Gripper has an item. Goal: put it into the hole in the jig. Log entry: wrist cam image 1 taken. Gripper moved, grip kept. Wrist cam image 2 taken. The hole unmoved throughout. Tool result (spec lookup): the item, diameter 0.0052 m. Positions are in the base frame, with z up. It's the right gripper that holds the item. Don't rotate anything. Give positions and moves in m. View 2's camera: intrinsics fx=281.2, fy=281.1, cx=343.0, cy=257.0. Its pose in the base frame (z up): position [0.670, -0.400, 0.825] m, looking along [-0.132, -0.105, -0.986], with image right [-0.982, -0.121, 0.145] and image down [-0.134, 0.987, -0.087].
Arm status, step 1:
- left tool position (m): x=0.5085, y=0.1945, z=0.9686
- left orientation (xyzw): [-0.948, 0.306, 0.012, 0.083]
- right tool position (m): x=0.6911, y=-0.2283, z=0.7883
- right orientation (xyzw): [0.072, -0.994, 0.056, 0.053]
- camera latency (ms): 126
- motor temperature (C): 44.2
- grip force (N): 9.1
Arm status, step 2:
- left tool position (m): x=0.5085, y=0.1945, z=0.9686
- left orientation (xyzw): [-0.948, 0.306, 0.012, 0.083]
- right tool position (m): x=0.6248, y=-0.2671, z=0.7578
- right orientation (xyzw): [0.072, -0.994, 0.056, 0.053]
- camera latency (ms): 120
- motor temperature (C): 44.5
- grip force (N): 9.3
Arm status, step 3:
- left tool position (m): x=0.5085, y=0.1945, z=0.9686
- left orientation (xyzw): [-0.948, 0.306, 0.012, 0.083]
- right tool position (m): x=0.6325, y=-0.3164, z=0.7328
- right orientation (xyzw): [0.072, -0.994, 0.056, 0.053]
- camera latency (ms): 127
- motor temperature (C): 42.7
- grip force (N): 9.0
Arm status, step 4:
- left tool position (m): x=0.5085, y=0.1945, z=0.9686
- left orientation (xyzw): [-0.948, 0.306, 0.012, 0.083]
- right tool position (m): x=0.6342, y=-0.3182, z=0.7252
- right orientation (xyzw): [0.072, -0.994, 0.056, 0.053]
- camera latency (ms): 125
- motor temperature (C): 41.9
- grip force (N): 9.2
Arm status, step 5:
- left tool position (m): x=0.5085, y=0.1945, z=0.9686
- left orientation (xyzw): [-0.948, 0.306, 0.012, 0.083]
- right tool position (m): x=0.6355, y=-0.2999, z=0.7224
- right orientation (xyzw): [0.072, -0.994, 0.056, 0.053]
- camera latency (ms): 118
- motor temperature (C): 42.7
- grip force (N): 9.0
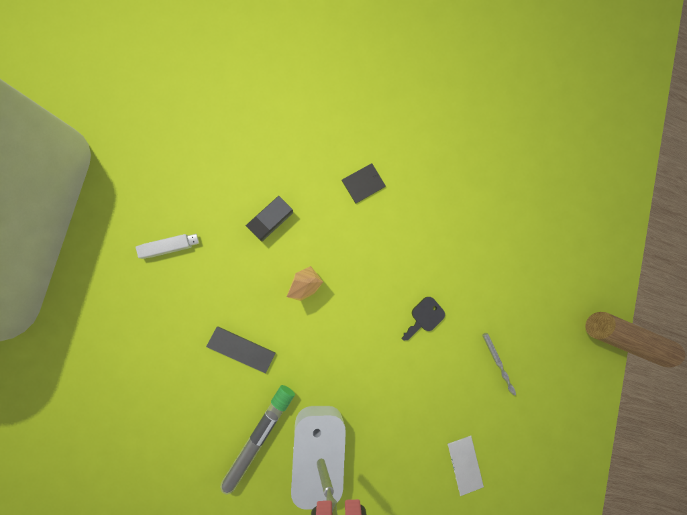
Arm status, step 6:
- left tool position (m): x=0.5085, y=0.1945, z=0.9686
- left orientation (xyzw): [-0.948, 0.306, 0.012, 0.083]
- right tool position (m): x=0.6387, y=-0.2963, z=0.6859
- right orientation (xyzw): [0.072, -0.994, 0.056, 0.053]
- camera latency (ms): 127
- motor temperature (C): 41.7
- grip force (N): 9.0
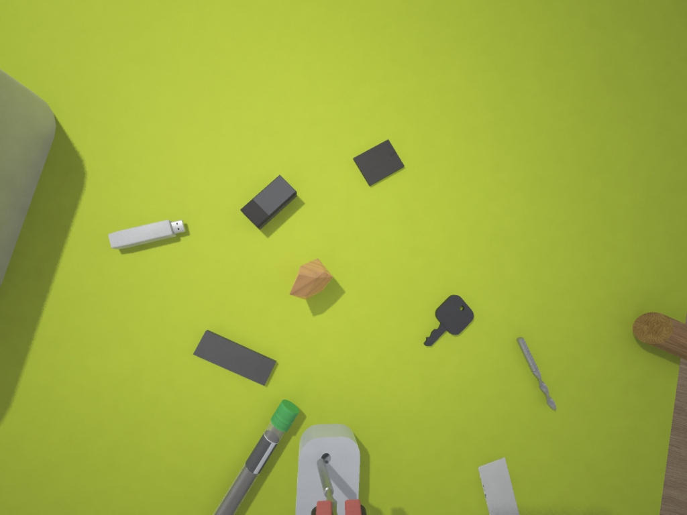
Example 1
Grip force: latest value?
9.0 N
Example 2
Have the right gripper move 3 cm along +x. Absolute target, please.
x=0.6687, y=-0.2963, z=0.6859
